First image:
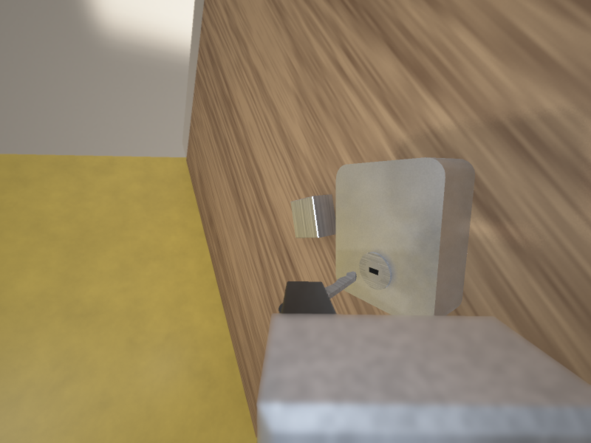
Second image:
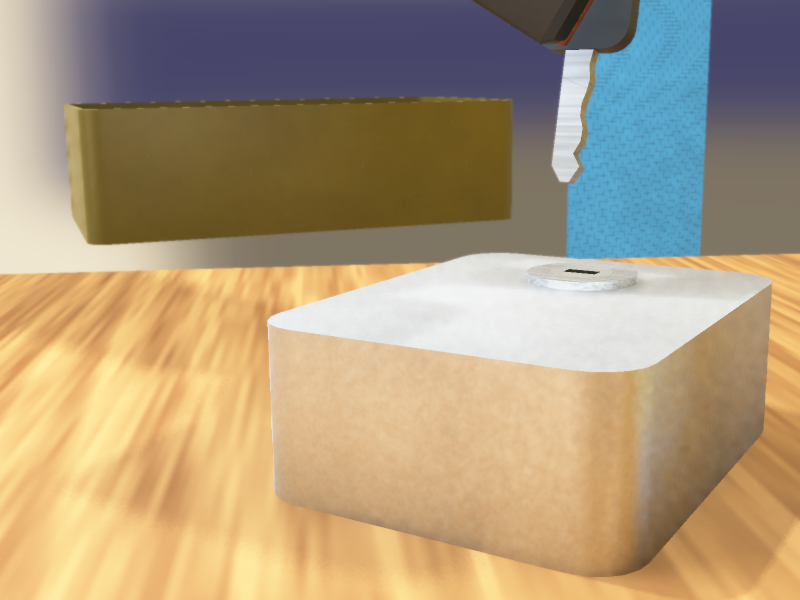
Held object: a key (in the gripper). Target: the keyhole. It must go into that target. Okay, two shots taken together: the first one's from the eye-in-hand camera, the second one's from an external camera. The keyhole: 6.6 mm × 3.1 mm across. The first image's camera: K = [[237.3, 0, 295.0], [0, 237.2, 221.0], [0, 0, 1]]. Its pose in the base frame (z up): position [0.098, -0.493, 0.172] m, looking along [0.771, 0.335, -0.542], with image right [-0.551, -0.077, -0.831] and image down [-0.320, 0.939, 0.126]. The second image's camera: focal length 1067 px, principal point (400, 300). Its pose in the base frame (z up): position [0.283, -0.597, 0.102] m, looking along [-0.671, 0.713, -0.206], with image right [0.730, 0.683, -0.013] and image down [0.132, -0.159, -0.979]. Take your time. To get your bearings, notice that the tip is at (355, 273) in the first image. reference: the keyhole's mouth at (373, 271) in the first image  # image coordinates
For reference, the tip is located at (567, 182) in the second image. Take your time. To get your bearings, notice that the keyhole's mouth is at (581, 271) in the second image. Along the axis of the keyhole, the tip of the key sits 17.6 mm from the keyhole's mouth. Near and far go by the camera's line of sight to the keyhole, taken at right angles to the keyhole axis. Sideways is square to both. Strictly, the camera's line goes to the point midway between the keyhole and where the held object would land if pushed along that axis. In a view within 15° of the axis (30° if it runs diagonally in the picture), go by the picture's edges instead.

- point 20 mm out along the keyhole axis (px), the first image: (348, 280)
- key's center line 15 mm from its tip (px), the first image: (334, 288)
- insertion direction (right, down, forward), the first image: [0.83, -0.13, 0.54]
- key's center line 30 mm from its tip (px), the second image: (586, 25)
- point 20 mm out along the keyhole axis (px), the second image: (584, 168)
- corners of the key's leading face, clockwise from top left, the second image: (559, 181), (568, 181), (574, 184), (565, 183)
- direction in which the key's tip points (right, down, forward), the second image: [-0.12, 0.99, 0.00]
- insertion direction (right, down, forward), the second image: [0.01, 0.98, 0.21]
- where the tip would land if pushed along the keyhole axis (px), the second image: (565, 273)
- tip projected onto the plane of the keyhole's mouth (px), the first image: (376, 266)
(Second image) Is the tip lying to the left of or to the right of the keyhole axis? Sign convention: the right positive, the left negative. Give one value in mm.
-3.2
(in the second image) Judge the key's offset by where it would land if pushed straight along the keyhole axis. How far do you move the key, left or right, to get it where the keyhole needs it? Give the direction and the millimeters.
3.2 mm right
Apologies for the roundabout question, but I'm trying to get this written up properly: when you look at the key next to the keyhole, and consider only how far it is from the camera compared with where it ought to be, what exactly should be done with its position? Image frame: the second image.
Move it farther from the camera
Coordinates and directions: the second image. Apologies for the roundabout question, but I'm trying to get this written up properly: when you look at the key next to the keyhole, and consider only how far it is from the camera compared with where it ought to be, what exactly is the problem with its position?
It's too close to the camera
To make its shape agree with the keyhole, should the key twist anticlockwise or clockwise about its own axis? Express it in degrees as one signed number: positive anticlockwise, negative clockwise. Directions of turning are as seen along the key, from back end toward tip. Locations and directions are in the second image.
1.8
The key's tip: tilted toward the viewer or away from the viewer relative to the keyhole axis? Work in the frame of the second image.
toward
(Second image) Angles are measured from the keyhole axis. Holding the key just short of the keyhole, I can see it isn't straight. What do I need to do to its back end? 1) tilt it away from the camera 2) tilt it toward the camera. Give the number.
2
